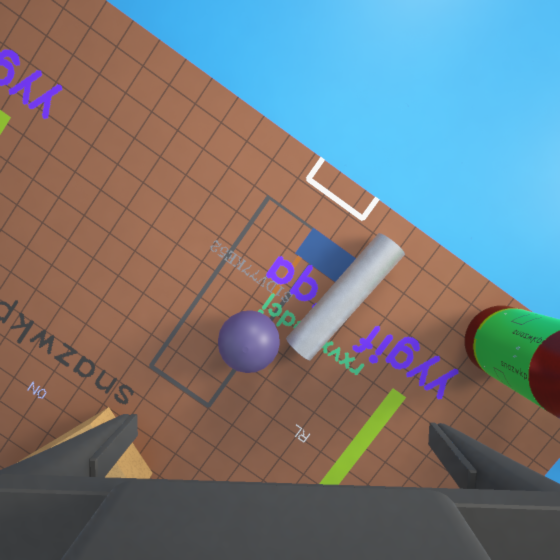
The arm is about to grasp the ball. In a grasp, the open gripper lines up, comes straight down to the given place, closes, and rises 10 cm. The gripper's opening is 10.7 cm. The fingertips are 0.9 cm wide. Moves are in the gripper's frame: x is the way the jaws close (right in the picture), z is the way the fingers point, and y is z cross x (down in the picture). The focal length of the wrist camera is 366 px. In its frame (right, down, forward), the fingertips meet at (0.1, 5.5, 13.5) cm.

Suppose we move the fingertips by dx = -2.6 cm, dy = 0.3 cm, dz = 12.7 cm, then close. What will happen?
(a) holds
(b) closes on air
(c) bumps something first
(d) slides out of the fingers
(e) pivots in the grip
d

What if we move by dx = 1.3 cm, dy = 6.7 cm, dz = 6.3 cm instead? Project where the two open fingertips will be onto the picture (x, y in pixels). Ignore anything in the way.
(207, 486) and (400, 493)

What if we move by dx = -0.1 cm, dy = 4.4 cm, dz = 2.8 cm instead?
(161, 487) and (395, 495)

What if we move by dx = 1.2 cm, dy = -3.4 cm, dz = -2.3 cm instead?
(147, 353) and (506, 362)

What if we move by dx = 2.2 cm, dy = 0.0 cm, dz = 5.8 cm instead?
(224, 373) and (428, 378)

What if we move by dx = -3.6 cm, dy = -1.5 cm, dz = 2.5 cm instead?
(79, 360) and (325, 367)

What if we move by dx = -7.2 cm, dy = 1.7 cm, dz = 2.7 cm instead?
(3, 428) and (240, 435)

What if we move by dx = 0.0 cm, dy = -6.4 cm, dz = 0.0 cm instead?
(135, 250) and (438, 257)
